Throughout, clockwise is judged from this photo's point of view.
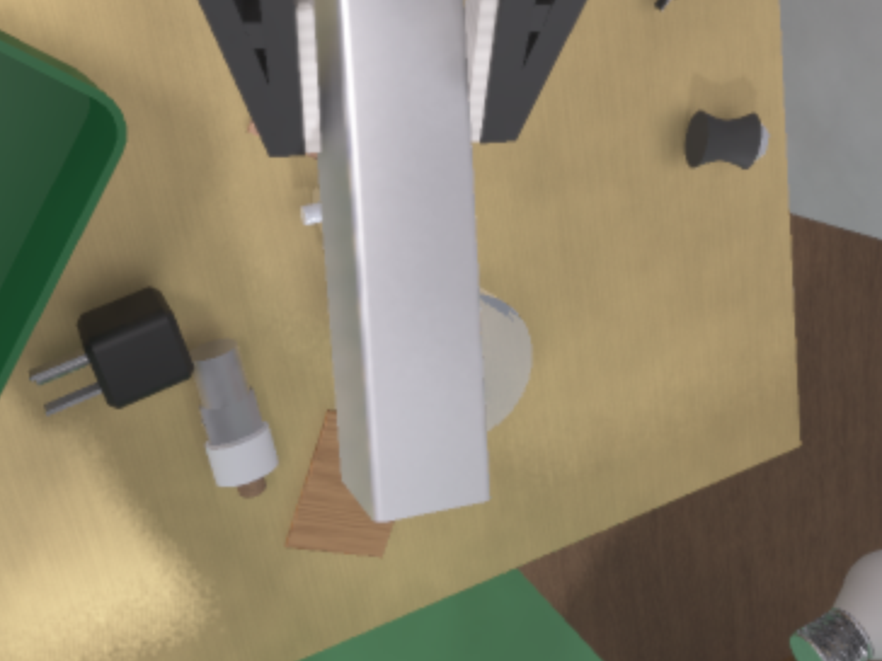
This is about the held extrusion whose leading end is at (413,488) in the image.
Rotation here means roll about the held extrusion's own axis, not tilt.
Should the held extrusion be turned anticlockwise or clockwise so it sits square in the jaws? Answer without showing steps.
clockwise
